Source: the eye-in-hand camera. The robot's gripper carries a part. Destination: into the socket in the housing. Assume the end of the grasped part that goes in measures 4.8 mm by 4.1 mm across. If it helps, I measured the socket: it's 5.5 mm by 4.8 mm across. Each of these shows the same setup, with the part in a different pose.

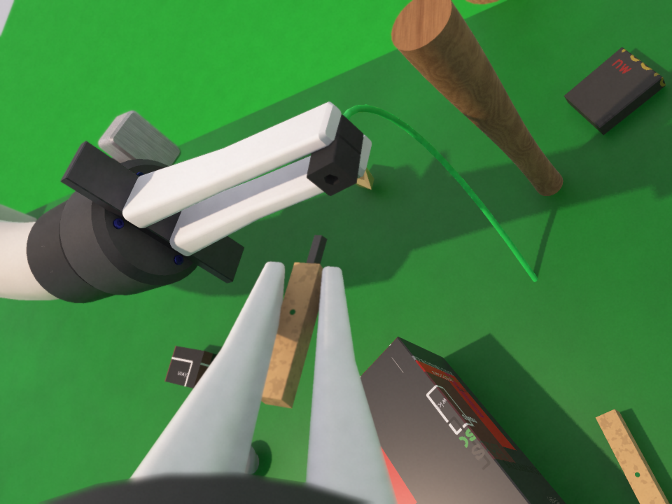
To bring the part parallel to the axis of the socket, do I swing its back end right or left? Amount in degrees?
right, 5°
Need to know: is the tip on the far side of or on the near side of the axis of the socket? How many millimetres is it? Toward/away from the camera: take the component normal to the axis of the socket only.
near side, 1.7 mm
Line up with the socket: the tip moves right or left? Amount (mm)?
right, 0.2 mm
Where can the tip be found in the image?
[320, 238]

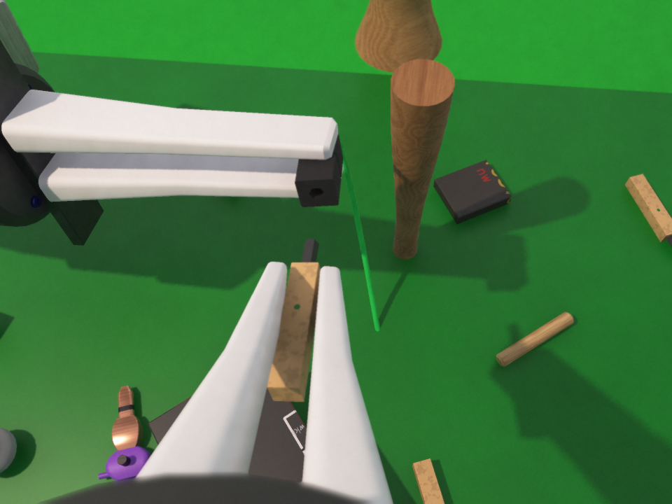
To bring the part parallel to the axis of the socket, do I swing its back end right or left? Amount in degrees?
right, 2°
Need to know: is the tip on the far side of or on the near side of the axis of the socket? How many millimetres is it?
far side, 2.9 mm
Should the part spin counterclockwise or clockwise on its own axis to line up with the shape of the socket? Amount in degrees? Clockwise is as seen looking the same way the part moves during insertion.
counterclockwise, 1°
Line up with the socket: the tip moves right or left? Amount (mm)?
left, 0.5 mm
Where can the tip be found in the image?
[311, 243]

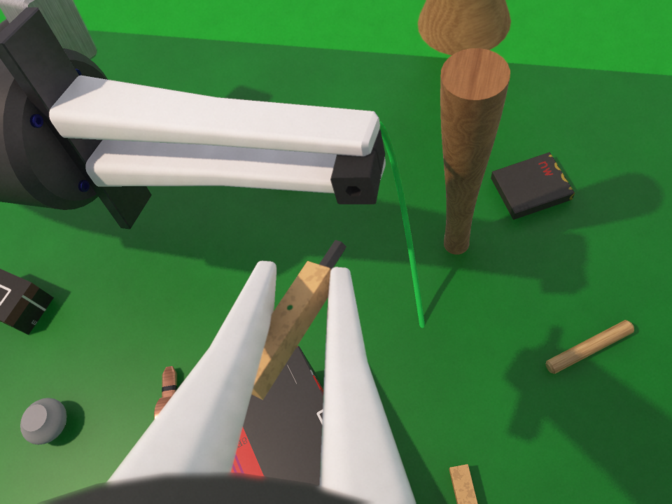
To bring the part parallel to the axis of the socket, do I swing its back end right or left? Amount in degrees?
right, 18°
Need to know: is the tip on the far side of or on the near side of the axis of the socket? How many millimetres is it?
far side, 5.9 mm
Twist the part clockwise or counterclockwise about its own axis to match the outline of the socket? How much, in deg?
clockwise, 4°
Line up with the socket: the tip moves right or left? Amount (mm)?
right, 0.4 mm
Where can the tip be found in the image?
[340, 244]

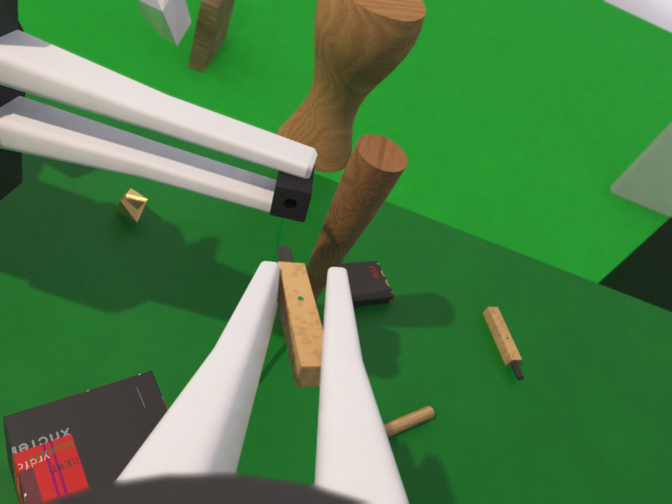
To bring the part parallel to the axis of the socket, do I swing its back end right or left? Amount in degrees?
left, 14°
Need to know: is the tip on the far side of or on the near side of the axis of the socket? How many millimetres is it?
far side, 0.2 mm
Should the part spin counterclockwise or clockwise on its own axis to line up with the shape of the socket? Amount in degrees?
counterclockwise, 1°
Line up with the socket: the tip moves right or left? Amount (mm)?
0.0 mm
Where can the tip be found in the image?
[283, 249]

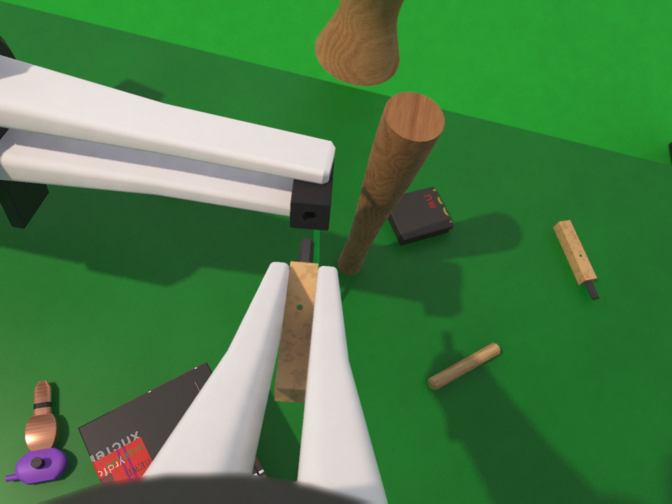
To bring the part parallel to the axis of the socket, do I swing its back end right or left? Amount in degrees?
0°
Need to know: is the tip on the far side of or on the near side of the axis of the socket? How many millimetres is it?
0.0 mm
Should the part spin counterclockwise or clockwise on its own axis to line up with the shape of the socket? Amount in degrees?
0°
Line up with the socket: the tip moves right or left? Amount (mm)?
0.0 mm
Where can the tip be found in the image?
[307, 242]

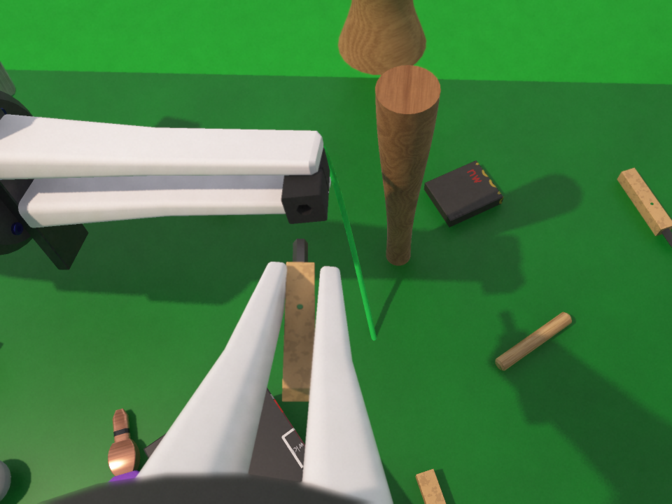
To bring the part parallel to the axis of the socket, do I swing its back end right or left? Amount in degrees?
left, 4°
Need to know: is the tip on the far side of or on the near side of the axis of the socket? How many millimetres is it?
far side, 3.2 mm
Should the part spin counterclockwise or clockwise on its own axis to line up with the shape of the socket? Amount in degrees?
counterclockwise, 14°
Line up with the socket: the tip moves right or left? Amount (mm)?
right, 0.3 mm
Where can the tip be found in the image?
[300, 242]

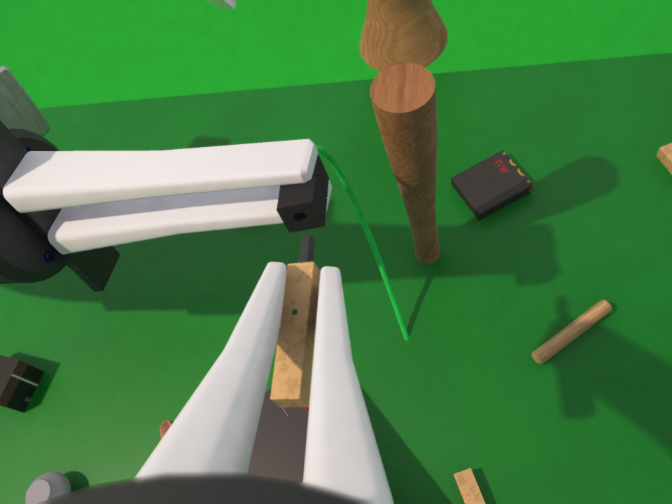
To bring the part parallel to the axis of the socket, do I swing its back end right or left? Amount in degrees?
0°
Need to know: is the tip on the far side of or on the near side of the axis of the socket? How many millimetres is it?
near side, 4.1 mm
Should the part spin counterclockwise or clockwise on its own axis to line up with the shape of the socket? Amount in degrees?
counterclockwise, 1°
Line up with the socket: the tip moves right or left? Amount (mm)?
left, 3.1 mm
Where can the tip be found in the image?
[308, 238]

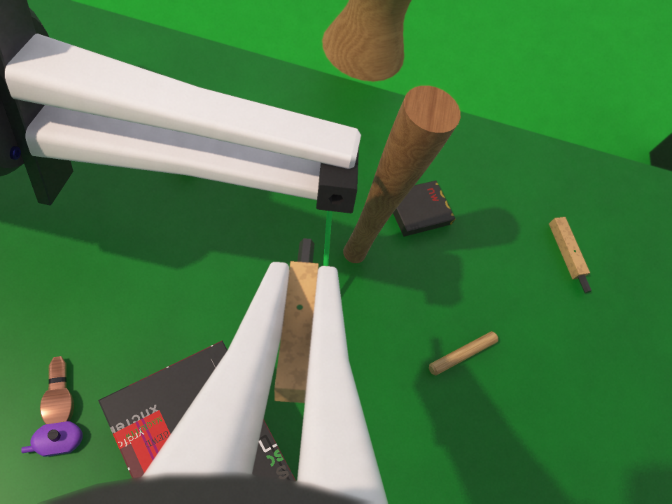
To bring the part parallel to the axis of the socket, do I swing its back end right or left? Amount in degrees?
0°
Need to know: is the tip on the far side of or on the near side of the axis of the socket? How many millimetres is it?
near side, 3.1 mm
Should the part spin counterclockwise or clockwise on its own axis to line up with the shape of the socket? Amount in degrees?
clockwise, 2°
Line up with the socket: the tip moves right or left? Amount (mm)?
right, 8.4 mm
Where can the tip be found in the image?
[307, 242]
